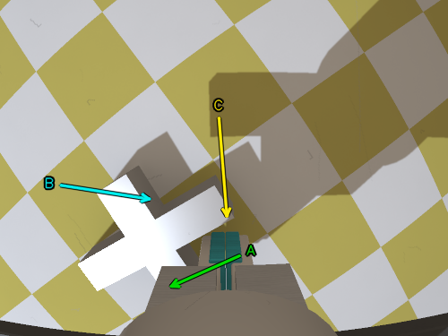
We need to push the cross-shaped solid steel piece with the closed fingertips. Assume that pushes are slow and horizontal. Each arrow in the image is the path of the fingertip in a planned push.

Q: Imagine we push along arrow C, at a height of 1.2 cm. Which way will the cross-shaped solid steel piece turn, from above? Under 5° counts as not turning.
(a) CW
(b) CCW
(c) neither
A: a
